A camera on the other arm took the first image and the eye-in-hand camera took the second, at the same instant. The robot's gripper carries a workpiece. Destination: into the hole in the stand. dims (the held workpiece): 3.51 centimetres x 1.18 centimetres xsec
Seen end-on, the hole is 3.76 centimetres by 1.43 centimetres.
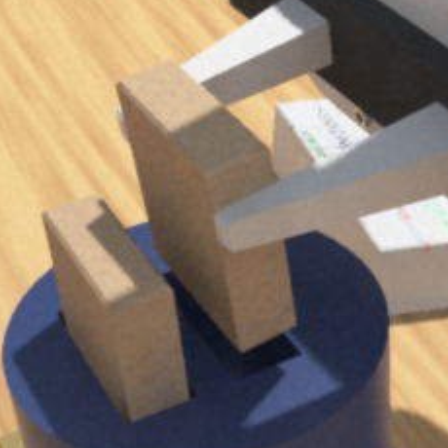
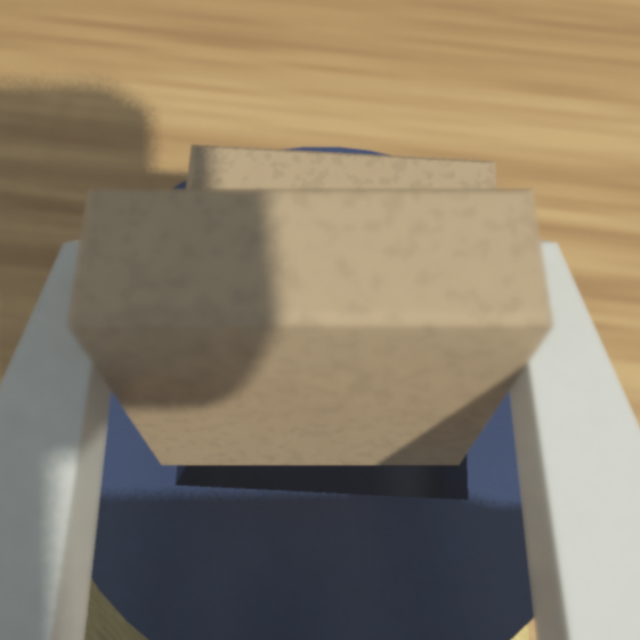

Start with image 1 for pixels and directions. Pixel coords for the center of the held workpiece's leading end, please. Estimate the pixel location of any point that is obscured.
x=223, y=290

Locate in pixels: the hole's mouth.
x=225, y=313

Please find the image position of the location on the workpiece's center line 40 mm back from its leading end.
x=189, y=117

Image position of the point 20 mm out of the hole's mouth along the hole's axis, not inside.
x=215, y=231

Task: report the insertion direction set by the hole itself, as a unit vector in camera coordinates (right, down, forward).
[0.11, 0.76, 0.64]

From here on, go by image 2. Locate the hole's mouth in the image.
x=324, y=437

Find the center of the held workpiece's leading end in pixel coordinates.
x=310, y=419

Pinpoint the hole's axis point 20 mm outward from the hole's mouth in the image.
x=333, y=398

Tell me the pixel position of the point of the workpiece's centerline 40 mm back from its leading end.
x=310, y=258

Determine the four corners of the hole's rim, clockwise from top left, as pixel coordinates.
x=186, y=377, x=464, y=391, x=468, y=499, x=175, y=485

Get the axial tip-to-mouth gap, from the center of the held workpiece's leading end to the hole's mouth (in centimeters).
0.75 cm

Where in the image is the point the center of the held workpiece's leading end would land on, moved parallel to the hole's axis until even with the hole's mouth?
x=308, y=432

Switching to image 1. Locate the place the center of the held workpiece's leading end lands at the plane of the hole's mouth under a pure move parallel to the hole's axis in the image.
x=227, y=320

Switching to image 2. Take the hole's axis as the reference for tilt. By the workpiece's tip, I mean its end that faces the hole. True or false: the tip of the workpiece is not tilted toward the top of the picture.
True

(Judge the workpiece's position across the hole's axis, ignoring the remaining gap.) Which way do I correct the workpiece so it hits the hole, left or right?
right

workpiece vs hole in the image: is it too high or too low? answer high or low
high

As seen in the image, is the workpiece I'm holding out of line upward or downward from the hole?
upward

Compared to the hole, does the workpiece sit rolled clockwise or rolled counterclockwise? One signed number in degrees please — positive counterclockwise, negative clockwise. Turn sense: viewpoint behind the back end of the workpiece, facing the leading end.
2

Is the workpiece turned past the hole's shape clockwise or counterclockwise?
counterclockwise

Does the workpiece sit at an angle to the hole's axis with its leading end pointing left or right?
Right

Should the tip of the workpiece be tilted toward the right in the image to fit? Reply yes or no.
no
